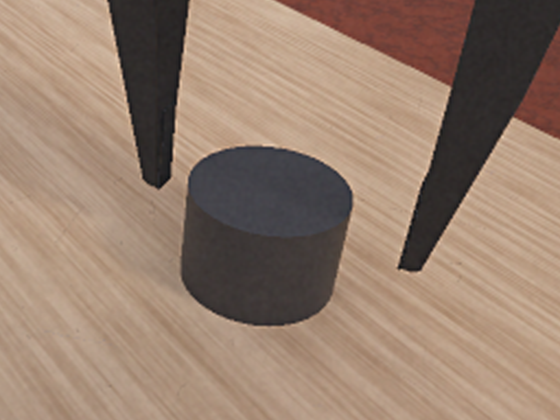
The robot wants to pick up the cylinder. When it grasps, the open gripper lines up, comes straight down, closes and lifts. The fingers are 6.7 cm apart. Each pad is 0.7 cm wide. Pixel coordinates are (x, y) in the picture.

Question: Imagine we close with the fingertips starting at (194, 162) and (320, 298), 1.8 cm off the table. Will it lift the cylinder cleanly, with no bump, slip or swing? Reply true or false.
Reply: true
